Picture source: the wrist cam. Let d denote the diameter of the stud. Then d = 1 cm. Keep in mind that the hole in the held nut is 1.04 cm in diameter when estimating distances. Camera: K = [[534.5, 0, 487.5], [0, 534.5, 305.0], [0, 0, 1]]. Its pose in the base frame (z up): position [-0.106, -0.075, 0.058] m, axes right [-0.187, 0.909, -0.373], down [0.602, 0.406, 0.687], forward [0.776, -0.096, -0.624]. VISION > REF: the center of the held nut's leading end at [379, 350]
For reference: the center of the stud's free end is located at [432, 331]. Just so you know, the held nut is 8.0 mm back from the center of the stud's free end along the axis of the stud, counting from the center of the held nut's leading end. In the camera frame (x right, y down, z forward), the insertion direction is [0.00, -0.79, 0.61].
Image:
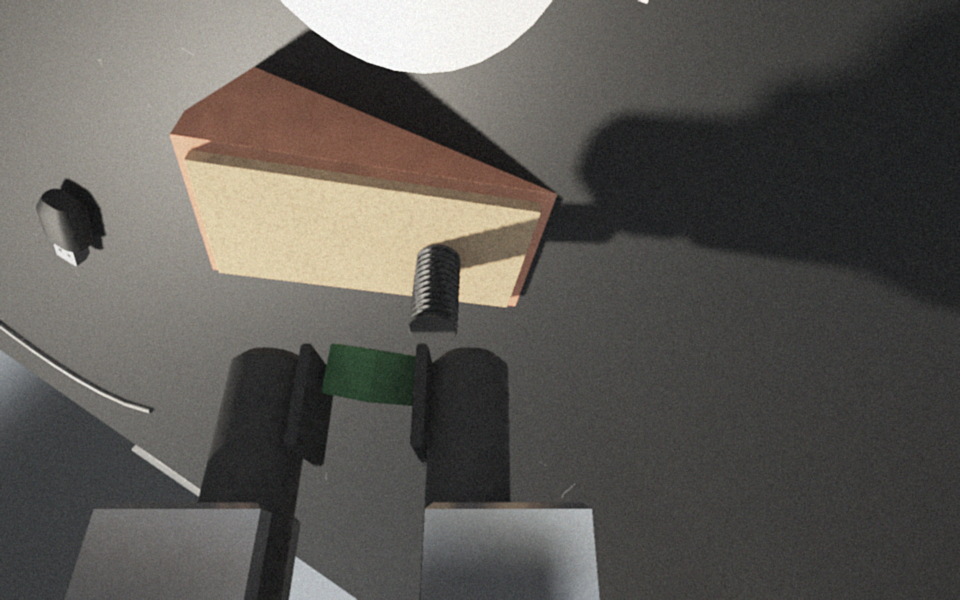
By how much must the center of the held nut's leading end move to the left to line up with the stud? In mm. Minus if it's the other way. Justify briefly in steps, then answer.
Leading end at [379, 350], stud at [432, 331]
Gap along the axis ≈ 8.0 mm
Pushed straight on, it lands at [384, 314]
Its miss has a component of 49.9 px to the left
Scale that way ≈ 5.21 px/mm
Offset = 49.9 / 5.21 = 9.6 mm
Answer: -9.6
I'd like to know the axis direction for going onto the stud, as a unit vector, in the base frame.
[0.00, -0.38, -0.93]
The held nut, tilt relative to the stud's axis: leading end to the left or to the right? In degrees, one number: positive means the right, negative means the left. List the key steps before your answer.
Leading end at [379, 350]
10 mm back along its center line: [369, 405]
If it were straight, that would be at [371, 399]
The difference has a component of 3.1 px to the left
At about 5.86 px/mm, that's 3.1 / 5.86 = 0.5 mm
Its back end leans asin(0.5 / 10) = 3° that way, so its leading end points to the right
Answer: 3
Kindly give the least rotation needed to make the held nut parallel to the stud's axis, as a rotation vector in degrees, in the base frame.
[-3, -30, 12]
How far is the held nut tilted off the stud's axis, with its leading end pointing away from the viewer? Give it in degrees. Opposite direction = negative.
-33
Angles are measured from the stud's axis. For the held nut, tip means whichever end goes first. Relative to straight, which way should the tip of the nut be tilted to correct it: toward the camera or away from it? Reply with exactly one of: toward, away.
away
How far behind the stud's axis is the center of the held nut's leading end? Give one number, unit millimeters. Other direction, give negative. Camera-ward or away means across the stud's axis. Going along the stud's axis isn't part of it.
-3.8
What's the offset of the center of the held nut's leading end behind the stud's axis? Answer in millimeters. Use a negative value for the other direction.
-3.8
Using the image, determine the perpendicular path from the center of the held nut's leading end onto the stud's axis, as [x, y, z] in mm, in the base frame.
[3.8, 8.9, -3.6]
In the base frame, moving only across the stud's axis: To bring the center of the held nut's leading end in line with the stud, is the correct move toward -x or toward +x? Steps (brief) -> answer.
Move to the right ≈ 9.6 mm, along [-0.01, 0.93, -0.38]
Move away from the viewer ≈ 3.8 mm, along [1.00, 0.00, 0.00]
x: 9.6 × -0.01 + 3.8 × 1.0 = 3.7 mm
Answer: +x
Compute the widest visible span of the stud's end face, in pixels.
49 px
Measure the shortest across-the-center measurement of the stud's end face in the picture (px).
28 px
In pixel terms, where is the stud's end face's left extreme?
[408, 329]
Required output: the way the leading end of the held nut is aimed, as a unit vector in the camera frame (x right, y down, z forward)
[0.15, -0.98, 0.11]
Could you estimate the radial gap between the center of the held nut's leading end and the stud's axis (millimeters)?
10.3 mm
